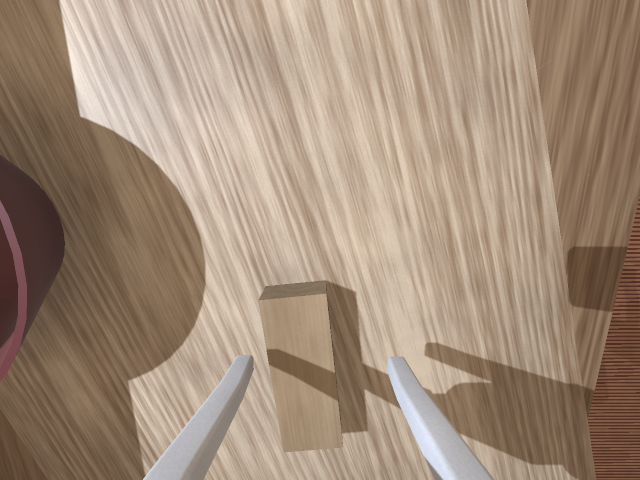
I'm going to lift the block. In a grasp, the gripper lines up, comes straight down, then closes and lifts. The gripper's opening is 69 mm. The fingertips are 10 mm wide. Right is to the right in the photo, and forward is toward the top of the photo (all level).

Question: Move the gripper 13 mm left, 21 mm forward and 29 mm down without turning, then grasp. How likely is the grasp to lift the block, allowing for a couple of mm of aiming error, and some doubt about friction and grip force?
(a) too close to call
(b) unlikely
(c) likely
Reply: c

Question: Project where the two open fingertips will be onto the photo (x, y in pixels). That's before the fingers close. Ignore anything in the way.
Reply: (242, 301) and (356, 302)

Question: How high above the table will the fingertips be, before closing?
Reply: 5 mm

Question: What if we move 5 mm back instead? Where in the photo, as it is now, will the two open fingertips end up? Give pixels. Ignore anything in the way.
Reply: (254, 372) and (387, 373)

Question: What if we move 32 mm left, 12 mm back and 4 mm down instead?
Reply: (197, 379) and (325, 380)
